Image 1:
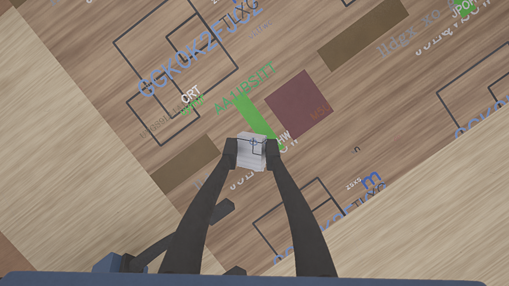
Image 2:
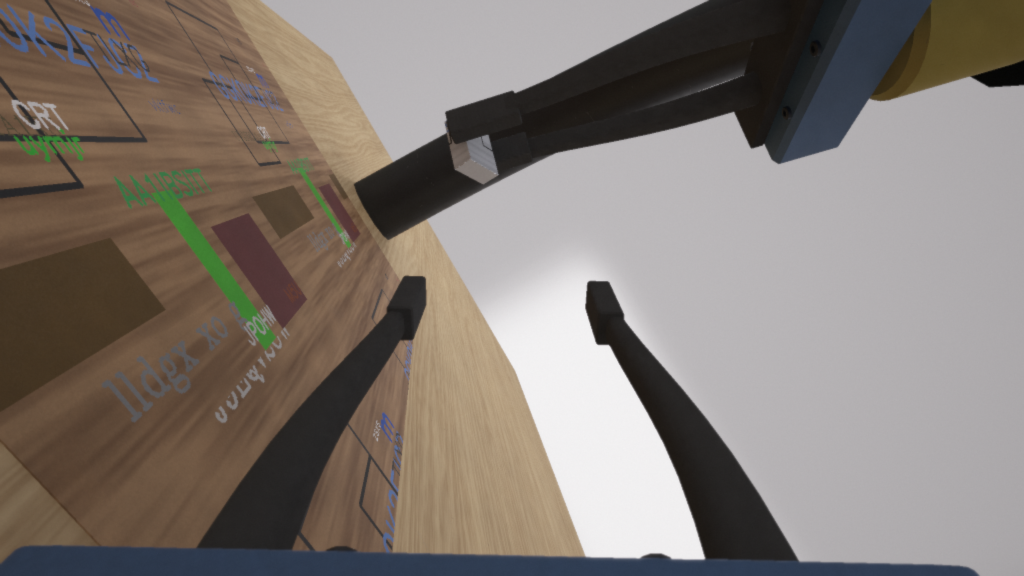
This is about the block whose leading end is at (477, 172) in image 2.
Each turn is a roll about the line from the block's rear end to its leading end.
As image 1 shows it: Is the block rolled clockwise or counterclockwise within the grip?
clockwise
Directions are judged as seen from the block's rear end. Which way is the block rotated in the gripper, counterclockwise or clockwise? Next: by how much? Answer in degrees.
clockwise, 25°
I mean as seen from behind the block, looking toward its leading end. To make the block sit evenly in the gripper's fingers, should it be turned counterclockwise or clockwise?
counterclockwise
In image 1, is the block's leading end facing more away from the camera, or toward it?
away
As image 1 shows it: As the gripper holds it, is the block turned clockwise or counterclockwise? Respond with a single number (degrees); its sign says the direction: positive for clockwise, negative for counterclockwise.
25
